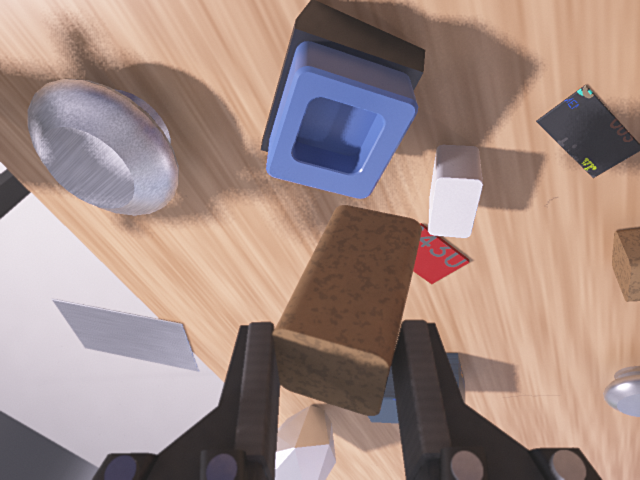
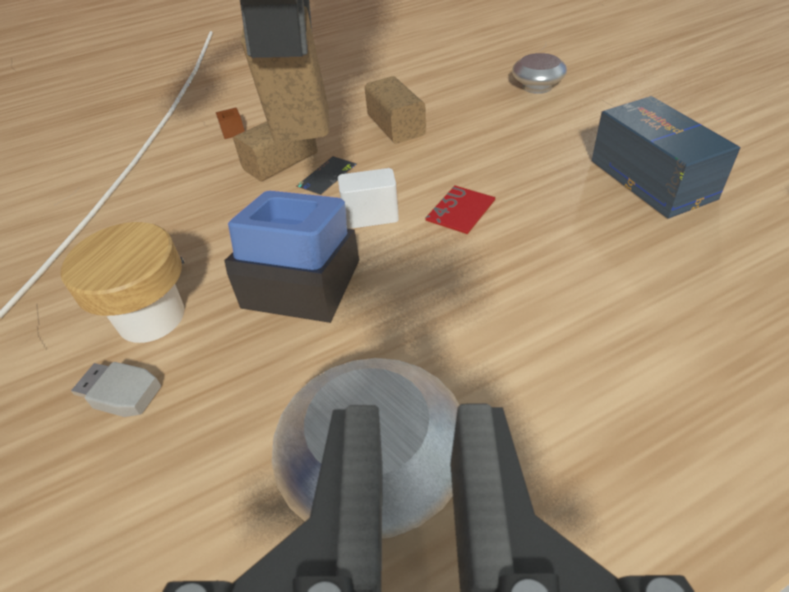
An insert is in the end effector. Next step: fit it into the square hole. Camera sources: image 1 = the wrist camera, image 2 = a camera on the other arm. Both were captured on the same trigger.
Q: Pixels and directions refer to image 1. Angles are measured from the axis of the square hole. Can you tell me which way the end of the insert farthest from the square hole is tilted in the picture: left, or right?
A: Left
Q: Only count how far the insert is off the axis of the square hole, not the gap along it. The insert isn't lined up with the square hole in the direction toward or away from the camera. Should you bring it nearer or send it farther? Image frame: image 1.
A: Nearer
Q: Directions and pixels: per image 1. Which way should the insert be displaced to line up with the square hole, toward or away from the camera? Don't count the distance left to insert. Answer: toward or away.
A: toward
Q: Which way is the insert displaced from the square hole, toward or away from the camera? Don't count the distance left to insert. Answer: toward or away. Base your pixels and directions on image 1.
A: away
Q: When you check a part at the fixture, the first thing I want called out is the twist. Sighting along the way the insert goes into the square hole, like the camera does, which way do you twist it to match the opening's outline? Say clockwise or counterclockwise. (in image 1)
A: clockwise
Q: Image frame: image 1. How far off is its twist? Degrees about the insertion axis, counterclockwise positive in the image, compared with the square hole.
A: +19.4
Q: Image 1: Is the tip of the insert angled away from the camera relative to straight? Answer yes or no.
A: yes
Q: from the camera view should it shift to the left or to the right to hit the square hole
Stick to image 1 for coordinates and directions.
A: to the left
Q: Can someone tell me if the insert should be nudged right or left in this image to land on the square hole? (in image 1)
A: It should be nudged left.
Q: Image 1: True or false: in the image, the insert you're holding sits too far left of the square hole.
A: False
